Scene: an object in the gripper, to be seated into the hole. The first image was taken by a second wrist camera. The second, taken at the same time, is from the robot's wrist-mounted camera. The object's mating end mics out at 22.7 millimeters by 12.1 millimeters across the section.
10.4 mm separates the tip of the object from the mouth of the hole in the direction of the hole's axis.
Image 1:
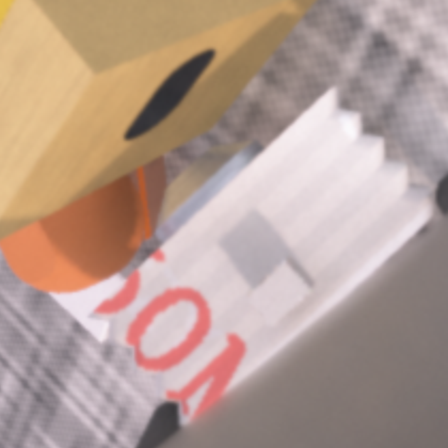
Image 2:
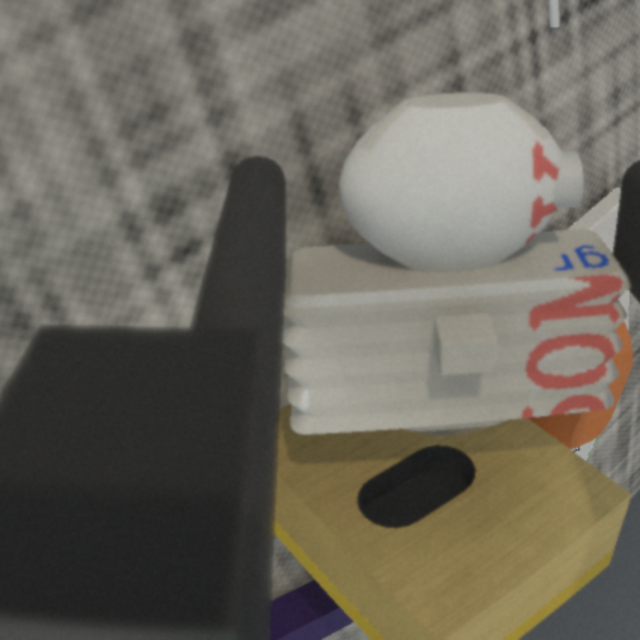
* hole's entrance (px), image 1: [169, 95]
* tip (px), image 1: [190, 168]
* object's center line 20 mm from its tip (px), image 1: [271, 258]
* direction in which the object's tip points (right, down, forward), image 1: [-0.68, -0.73, 0.10]
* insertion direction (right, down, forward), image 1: [-0.66, -0.73, 0.19]
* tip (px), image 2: [450, 424]
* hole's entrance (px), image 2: [417, 485]
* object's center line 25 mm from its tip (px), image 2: [453, 300]
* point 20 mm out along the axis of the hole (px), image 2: [421, 403]
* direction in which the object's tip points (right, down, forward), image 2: [0.07, 0.91, 0.41]
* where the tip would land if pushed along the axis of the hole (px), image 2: [447, 464]
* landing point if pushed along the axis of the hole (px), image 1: [151, 121]
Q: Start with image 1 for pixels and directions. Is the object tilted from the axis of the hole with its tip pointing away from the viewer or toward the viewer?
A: toward
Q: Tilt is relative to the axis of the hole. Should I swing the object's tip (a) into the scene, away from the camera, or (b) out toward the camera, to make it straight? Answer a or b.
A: a
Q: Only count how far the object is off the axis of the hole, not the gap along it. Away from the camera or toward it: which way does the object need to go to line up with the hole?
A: toward
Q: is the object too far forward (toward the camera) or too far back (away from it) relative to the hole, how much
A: too far back, 5.3 mm
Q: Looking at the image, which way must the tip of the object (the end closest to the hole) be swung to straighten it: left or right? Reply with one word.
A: right
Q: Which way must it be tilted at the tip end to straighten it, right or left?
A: right
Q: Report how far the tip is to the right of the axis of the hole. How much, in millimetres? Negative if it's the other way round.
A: -5.0
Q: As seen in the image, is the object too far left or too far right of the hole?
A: Too far left
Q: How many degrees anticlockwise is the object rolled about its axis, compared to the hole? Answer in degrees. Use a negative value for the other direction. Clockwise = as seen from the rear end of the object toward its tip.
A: -35
